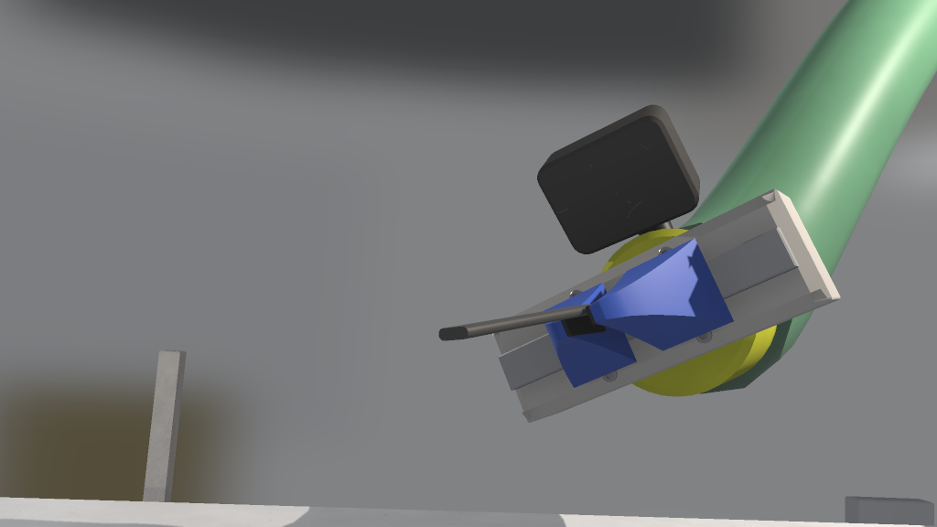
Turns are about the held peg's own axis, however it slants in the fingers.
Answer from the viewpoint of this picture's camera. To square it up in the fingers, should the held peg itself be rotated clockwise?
No
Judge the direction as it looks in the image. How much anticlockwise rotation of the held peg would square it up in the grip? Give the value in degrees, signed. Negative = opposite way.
18
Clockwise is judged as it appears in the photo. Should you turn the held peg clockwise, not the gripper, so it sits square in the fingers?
No
